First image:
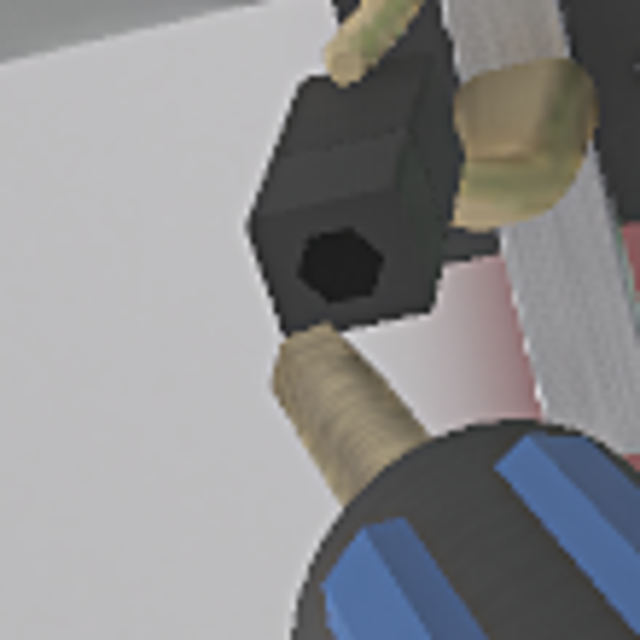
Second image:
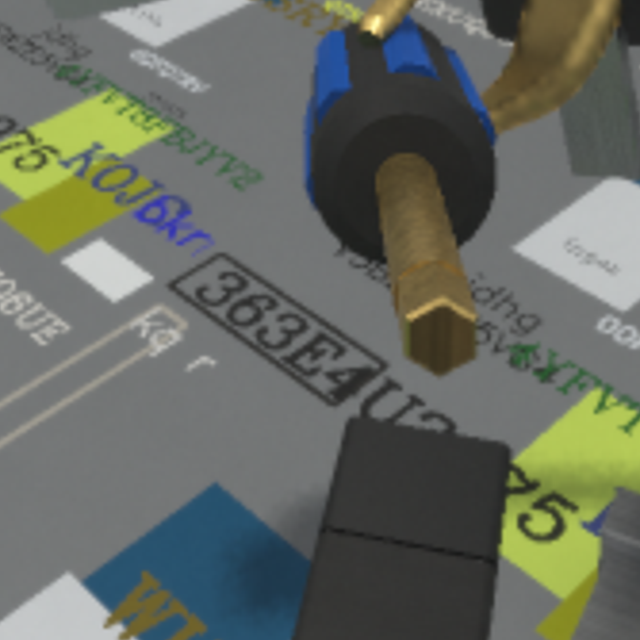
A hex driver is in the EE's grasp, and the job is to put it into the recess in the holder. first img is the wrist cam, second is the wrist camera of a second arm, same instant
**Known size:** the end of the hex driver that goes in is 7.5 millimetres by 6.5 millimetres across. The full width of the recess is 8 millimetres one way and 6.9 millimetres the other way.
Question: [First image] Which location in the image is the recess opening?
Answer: (340, 266)

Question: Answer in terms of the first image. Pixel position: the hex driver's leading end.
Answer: (313, 368)

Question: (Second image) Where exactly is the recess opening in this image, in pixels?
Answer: (424, 490)

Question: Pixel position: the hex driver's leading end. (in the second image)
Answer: (441, 338)

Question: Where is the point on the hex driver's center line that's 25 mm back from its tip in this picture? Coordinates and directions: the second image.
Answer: (420, 247)

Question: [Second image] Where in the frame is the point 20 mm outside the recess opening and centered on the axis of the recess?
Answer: (457, 306)

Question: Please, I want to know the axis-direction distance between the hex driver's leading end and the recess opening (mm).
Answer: 17

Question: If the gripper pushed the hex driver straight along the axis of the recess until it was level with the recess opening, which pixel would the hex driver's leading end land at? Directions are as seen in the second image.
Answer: (411, 495)

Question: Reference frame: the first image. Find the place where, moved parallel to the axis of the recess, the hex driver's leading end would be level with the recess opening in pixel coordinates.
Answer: (346, 254)

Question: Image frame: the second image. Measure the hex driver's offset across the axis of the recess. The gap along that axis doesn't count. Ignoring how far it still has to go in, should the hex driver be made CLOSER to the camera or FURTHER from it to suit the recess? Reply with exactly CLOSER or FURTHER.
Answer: CLOSER

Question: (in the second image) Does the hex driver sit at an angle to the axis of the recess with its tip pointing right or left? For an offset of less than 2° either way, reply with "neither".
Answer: right

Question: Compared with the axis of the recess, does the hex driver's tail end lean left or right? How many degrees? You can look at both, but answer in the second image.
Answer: 9° left

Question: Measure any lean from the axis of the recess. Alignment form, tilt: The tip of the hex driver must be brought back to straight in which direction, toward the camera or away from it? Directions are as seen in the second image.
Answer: The tip must be brought back 26° away from the camera.

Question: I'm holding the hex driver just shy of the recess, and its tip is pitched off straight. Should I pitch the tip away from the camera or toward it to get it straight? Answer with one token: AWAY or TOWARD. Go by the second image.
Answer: AWAY

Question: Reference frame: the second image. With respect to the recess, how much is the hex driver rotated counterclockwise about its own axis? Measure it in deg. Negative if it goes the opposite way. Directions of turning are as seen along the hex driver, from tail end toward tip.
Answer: -2

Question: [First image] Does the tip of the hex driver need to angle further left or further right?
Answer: Further right

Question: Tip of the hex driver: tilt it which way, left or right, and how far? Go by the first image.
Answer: 15° to the right

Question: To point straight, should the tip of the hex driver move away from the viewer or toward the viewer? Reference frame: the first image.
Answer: toward

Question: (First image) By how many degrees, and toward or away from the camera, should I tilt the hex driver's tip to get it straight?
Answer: 23 degrees, toward the camera.

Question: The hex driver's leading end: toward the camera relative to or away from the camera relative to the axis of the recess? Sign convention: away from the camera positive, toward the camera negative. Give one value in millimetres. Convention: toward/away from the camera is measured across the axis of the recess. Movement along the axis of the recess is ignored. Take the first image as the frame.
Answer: -1
